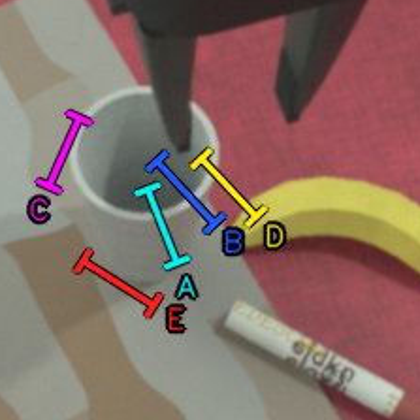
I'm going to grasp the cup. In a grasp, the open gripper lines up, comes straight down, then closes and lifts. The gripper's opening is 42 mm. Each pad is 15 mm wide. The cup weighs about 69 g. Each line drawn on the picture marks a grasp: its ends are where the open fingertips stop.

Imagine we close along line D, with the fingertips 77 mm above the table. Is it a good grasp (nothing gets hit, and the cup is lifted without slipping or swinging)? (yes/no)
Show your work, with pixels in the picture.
Open fingertips: (201, 158) and (256, 216)
Way in: a finger hits the cup at (209, 123).
Answer: no
